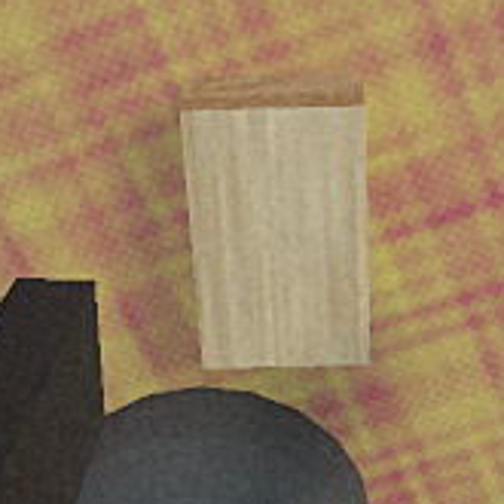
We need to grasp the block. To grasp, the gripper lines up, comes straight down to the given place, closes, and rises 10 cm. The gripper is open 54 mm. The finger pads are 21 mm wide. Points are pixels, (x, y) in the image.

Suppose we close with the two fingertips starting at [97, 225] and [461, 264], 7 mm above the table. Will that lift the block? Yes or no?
Yes
